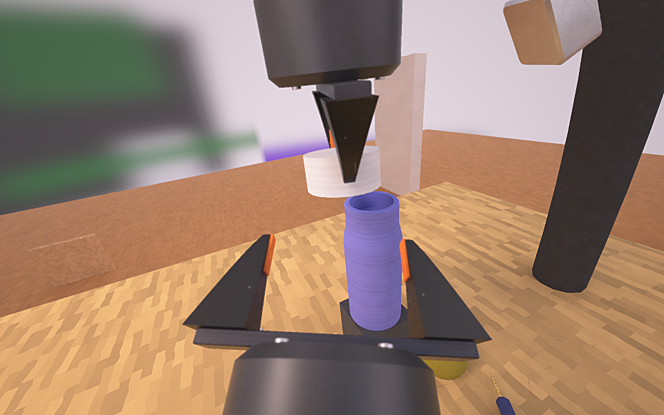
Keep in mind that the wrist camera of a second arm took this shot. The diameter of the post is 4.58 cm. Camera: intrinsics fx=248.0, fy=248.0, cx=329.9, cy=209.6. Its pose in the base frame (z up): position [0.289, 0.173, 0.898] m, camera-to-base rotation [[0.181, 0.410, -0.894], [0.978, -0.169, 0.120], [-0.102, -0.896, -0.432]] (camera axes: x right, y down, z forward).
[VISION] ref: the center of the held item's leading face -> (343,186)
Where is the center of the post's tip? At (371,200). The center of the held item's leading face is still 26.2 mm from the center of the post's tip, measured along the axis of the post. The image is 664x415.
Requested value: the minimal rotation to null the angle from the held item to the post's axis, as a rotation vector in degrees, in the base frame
[1, 5, 0]
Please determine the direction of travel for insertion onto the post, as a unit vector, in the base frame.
[0.00, 0.00, -1.00]
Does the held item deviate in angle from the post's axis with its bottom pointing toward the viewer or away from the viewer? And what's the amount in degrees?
Toward, 5°
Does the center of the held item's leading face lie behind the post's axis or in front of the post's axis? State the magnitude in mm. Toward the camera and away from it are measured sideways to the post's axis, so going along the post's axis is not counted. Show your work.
Bottom at (343,186), post at (371,200)
Gap along the axis ≈ 26.2 mm
Pushed straight on, it lands at (346,219)
Its miss has a component of 17.5 px toward the viewer
Scale that way ≈ 0.56 px/mm
Offset = 17.5 / 0.56 = 31.2 mm
Answer: In front, 31.2 mm
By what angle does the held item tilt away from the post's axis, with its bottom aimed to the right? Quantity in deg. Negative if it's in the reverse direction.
1
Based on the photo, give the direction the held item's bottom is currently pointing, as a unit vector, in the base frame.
[0.09, -0.01, -1.00]
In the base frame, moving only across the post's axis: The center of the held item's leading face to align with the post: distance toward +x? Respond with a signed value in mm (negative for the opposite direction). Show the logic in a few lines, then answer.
Move to the right ≈ 19.9 mm, along [0.26, 0.97, 0.00]
Move away from the viewer ≈ 31.4 mm, along [-0.97, 0.26, 0.00]
x: 19.9 × 0.26 + 31.4 × -0.97 = -25.3 mm
Answer: -25.3
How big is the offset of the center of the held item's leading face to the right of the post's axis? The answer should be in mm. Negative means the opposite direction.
-19.9
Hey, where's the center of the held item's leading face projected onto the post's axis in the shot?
(370,170)
